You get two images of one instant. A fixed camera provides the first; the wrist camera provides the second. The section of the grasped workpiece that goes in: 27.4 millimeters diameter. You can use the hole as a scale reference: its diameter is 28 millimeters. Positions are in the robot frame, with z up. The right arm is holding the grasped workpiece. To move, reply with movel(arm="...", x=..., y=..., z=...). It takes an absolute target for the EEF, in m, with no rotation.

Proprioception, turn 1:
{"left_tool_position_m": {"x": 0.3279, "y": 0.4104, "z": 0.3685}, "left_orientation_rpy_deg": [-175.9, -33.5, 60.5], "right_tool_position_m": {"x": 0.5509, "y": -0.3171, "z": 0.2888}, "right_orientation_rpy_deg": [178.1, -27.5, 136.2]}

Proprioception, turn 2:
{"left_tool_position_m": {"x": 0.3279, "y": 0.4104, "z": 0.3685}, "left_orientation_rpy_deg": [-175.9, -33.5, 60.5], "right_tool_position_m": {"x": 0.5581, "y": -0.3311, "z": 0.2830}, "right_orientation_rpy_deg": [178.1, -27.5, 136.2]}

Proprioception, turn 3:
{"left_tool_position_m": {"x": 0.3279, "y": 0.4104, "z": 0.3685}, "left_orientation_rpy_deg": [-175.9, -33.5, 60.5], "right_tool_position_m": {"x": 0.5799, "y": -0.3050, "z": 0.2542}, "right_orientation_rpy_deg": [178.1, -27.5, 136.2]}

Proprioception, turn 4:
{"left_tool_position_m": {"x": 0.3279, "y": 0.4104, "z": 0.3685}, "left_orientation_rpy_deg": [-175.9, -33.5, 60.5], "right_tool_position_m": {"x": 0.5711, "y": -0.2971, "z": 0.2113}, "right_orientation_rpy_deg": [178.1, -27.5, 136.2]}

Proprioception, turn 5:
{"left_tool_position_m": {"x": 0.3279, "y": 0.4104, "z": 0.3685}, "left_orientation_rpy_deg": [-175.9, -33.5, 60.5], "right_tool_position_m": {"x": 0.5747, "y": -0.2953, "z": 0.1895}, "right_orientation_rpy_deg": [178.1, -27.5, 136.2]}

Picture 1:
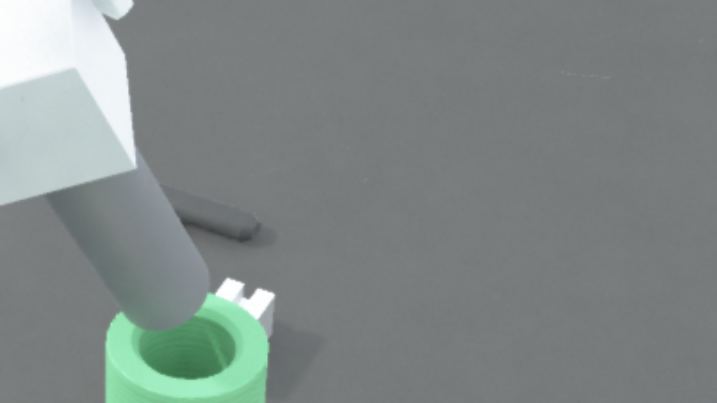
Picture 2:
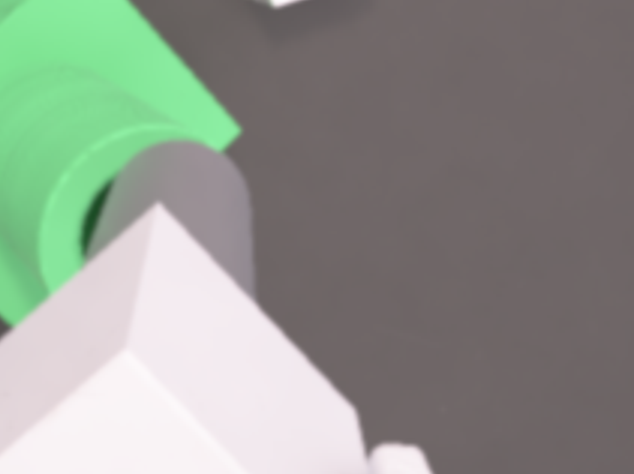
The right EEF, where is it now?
{"x": 0.5747, "y": -0.2953, "z": 0.1895}
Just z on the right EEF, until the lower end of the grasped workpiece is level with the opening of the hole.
movel(arm="right", x=0.5747, y=-0.2953, z=0.1763)
